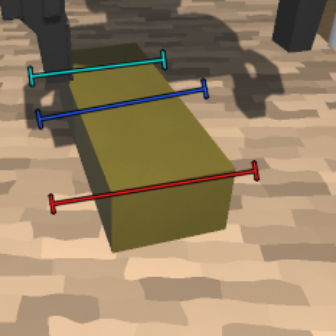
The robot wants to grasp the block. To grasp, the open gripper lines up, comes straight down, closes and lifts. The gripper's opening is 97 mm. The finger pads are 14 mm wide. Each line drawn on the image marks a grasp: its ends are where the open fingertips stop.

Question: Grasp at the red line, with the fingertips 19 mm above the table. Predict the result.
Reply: It's held firmly, and lifts cleanly.
